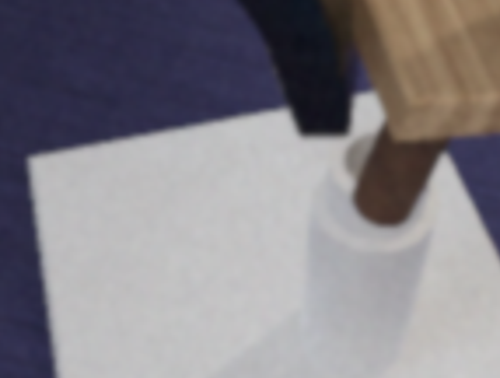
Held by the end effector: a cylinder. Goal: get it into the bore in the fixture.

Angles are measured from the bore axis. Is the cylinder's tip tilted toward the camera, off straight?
Yes.
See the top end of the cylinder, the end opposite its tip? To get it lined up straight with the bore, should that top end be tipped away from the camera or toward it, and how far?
Toward the camera, 2 degrees.
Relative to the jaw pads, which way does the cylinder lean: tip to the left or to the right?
left
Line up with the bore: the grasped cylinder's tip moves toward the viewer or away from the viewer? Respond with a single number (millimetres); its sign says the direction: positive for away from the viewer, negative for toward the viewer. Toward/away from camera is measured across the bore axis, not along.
7.5
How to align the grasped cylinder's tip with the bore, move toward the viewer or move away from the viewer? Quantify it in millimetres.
7.5 mm away
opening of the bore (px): (382, 161)
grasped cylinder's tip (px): (382, 201)
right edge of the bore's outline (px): (420, 167)
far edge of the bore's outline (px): (387, 132)
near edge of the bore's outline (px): (376, 191)
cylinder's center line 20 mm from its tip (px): (429, 103)
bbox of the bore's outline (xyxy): [343, 132, 420, 191]
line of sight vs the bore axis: 39°
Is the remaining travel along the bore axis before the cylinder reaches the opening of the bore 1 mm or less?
yes
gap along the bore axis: 0.9 mm
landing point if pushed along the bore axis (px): (382, 205)
